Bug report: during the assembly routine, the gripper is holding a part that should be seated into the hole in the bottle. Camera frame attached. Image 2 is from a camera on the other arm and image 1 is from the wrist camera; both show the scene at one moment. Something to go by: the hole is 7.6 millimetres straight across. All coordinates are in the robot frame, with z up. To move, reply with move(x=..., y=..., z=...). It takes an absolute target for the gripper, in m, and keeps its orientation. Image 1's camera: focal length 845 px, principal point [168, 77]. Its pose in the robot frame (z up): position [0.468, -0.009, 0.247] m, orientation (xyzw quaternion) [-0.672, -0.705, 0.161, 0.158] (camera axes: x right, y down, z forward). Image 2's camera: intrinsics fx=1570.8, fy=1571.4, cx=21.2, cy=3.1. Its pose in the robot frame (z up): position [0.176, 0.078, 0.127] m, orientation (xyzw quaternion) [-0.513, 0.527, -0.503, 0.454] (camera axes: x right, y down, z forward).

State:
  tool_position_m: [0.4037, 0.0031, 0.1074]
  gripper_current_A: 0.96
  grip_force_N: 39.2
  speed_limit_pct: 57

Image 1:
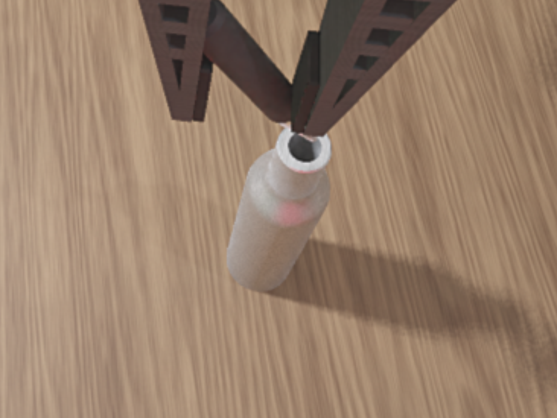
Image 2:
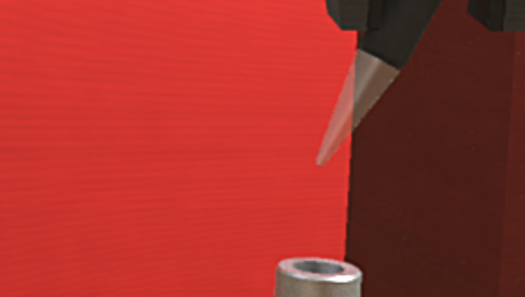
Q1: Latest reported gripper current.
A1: 0.96 A

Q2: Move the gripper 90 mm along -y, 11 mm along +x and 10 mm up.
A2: move(x=0.4147, y=-0.0869, z=0.1174)

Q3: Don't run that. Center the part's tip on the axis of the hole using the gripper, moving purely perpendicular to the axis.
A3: move(x=0.3998, y=0.0034, z=0.1074)
